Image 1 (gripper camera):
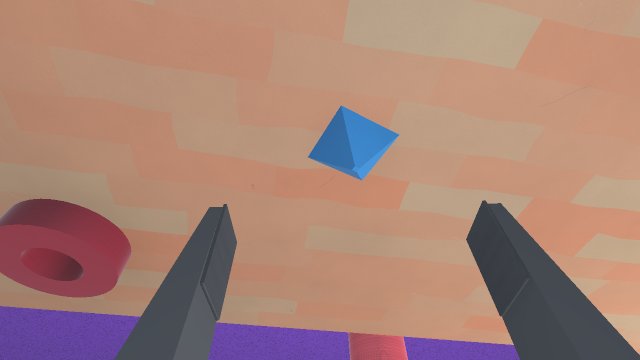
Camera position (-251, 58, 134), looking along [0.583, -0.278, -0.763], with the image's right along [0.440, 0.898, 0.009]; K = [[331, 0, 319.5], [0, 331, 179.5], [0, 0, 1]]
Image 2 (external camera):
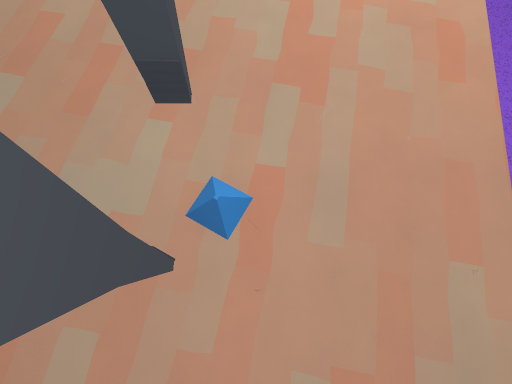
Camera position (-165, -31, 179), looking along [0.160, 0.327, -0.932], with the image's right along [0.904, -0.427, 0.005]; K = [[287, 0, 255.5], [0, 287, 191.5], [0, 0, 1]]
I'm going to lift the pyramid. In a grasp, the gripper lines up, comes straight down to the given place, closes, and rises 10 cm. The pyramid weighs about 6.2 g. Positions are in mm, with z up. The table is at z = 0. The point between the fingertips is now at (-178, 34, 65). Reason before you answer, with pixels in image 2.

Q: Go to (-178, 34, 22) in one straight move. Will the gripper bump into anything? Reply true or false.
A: Path of the gripper's tip: (164, 172) to (185, 204)
Height above the table: 65 mm to 22 mm
Nothing is in the way.
Answer: false
